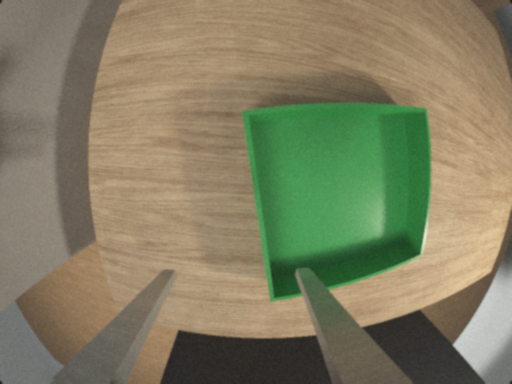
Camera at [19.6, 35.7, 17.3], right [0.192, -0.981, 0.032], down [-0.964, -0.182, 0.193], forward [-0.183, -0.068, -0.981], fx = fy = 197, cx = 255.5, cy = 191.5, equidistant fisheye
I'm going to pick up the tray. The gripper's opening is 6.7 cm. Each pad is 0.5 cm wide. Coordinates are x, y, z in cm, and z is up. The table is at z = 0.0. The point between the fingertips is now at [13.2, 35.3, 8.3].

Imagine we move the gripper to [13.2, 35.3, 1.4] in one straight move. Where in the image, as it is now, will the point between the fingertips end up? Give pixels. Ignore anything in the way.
[240, 228]

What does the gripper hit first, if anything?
Nothing

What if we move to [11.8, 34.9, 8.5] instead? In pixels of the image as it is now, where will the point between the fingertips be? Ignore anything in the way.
[238, 296]

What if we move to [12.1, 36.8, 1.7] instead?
[220, 238]
